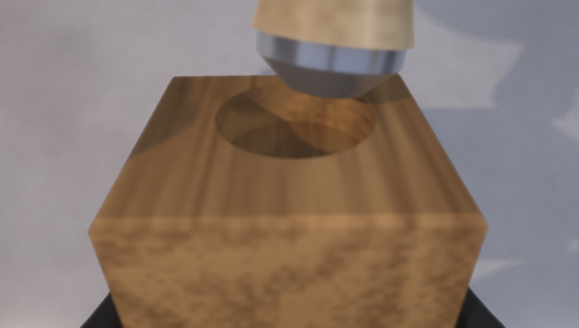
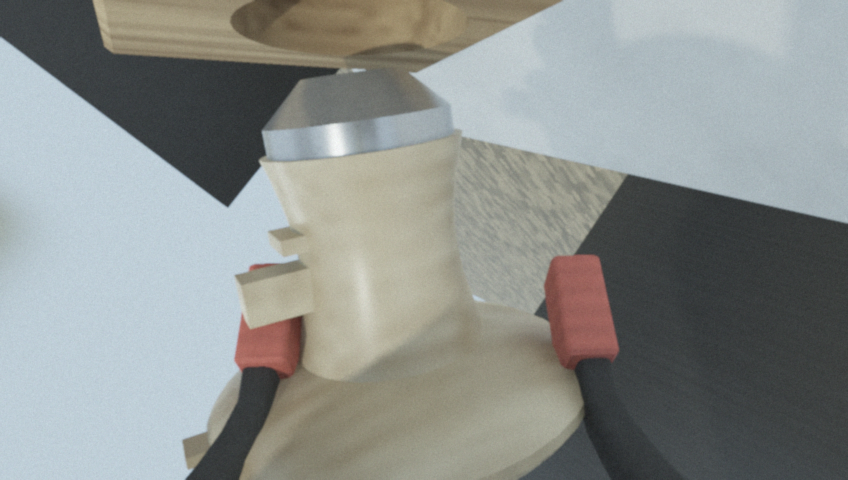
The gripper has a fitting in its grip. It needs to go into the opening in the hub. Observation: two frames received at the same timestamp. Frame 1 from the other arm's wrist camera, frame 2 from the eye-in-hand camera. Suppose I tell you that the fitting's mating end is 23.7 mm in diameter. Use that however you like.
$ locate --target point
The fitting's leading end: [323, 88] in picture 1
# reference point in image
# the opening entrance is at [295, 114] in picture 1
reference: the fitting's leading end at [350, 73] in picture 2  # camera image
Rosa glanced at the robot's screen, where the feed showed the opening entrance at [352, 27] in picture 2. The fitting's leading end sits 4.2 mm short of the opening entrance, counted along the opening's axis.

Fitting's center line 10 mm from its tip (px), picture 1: [333, 25]
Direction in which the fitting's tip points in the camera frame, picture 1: [-0.11, 0.91, 0.40]
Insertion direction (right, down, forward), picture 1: [0.01, 0.83, 0.56]
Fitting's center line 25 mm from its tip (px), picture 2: [380, 265]
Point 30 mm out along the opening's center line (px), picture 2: [360, 285]
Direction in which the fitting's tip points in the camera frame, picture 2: [-0.13, -0.96, -0.25]
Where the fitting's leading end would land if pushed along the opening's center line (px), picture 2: [349, 38]
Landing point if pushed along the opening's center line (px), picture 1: [322, 111]
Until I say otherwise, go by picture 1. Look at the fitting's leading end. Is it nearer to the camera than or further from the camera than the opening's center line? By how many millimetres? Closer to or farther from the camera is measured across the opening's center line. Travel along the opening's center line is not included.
1.5 mm further
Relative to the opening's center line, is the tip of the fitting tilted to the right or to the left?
Left
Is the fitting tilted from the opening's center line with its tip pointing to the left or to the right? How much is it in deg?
7° left
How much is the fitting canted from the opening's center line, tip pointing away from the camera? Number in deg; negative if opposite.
-11
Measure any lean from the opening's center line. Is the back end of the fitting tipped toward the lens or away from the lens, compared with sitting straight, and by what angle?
Away from the lens, 11°
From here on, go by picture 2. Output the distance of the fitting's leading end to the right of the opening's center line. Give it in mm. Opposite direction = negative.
-0.3
